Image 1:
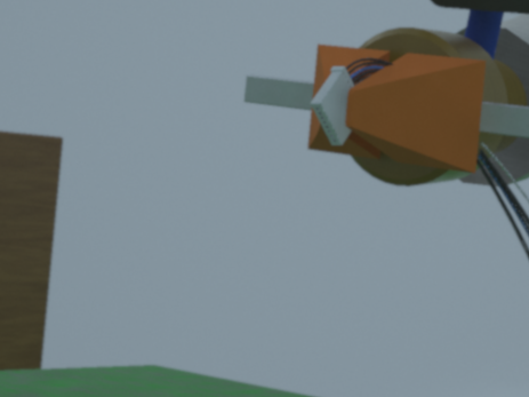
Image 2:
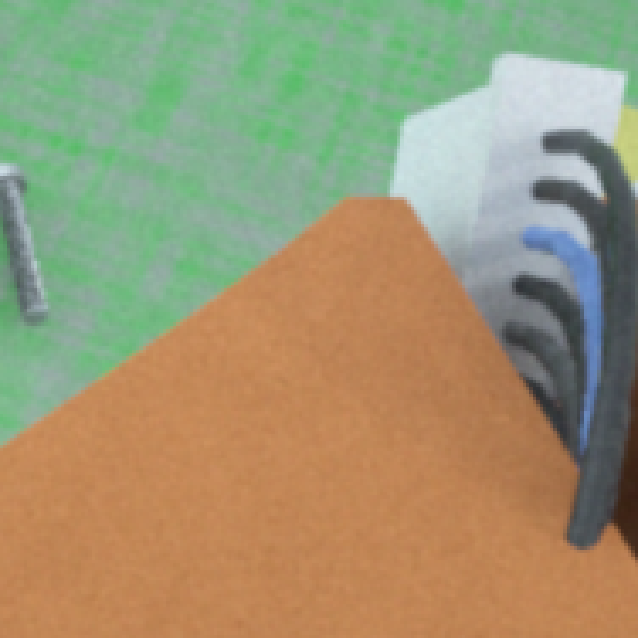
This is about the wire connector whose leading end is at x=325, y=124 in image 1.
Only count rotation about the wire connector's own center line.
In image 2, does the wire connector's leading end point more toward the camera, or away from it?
away

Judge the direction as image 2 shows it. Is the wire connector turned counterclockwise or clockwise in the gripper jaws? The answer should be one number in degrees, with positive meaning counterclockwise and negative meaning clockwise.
-9
